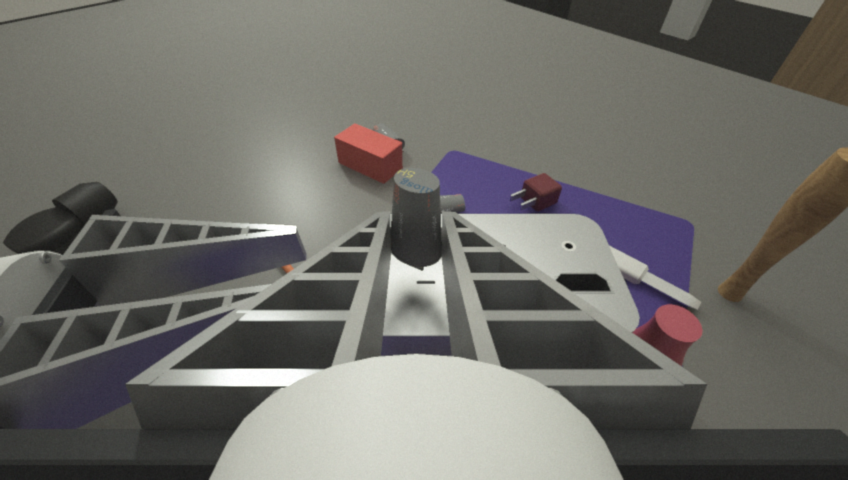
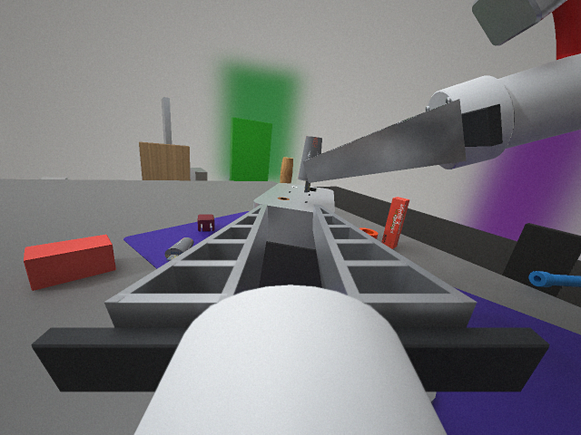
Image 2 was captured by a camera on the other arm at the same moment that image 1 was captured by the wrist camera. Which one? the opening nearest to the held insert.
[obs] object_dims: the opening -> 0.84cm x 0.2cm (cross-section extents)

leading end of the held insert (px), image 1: (415, 267)
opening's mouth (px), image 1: (425, 282)
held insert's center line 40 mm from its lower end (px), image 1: (416, 193)
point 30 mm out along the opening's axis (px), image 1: (427, 234)
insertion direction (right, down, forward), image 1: [0.00, 0.69, 0.72]
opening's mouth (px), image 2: (306, 202)
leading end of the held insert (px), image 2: (306, 192)
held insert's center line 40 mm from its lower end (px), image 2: (313, 144)
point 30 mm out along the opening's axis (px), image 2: (310, 168)
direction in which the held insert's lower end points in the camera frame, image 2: [-0.11, 0.95, 0.30]
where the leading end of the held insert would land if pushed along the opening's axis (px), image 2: (305, 203)
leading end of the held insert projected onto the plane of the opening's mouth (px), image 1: (415, 281)
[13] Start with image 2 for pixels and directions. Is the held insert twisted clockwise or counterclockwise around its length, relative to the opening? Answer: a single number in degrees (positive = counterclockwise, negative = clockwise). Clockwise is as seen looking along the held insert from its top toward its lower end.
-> -27
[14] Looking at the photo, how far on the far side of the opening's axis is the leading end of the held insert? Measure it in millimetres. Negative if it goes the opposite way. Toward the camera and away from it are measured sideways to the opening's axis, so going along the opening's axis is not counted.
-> -4
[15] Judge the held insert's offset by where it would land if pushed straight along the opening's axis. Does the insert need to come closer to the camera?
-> No.
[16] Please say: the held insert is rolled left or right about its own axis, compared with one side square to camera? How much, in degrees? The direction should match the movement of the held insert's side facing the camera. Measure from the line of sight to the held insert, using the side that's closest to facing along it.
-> Hard to tell from this view: somewhere between 50° left and 3° right. A closer look or another angle would help.
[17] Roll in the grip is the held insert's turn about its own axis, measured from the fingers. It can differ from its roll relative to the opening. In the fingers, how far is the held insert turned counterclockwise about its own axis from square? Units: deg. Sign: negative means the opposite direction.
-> -27
